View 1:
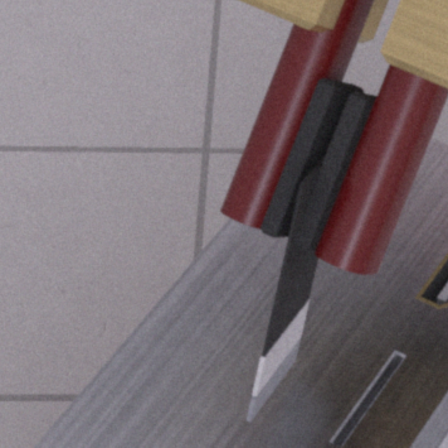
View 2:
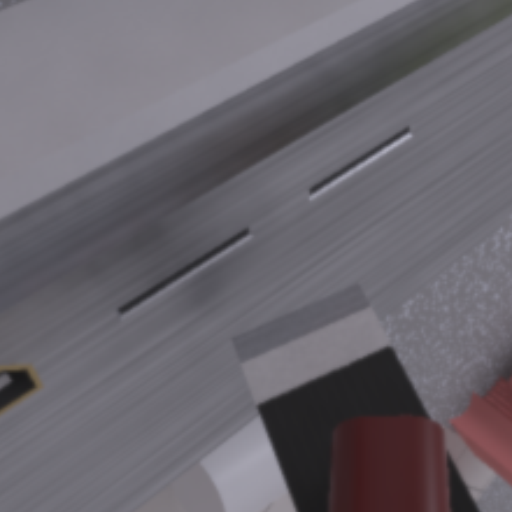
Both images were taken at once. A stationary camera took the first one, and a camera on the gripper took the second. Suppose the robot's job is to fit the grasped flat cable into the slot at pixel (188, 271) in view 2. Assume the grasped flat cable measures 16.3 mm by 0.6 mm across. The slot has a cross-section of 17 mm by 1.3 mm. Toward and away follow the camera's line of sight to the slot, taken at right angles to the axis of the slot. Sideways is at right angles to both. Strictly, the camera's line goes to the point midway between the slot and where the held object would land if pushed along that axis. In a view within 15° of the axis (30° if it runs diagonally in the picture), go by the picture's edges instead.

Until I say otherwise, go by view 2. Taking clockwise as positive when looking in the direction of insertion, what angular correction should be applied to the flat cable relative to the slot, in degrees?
9°
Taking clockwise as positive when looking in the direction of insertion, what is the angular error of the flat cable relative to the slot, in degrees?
-9°
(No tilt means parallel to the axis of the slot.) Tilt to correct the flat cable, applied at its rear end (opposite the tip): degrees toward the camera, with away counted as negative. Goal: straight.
-10°
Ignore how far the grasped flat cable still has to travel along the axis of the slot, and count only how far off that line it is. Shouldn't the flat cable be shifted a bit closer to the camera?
Yes
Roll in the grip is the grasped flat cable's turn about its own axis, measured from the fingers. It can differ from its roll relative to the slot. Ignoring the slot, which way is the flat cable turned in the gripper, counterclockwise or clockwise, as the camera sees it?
It's turned counterclockwise in the gripper.
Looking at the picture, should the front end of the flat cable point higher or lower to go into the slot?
lower
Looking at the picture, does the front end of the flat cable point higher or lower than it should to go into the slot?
higher
